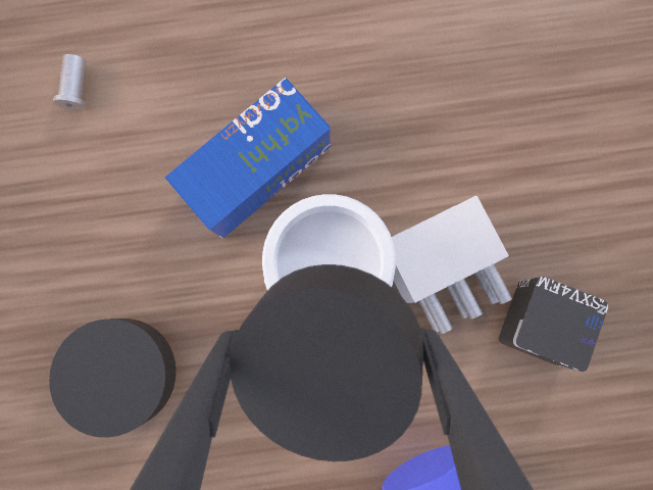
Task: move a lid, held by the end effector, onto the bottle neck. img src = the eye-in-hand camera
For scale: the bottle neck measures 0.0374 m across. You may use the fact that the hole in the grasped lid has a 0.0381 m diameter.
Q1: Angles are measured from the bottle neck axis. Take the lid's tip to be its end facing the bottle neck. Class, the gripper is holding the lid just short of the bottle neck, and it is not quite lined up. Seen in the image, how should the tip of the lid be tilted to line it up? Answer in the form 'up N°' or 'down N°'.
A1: down 24°
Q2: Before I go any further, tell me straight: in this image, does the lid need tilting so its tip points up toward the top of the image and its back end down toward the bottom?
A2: No
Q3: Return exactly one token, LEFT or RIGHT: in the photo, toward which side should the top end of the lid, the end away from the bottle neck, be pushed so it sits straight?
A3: RIGHT
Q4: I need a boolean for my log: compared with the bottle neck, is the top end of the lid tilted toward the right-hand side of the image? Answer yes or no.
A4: no
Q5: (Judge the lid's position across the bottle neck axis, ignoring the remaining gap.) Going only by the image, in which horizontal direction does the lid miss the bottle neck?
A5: Rightward
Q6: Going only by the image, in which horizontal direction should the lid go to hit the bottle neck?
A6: Leftward
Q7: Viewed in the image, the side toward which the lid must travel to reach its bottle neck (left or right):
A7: Left
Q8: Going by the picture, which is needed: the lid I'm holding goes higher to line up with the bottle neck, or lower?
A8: higher
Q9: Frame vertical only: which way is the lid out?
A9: Toward the bottom
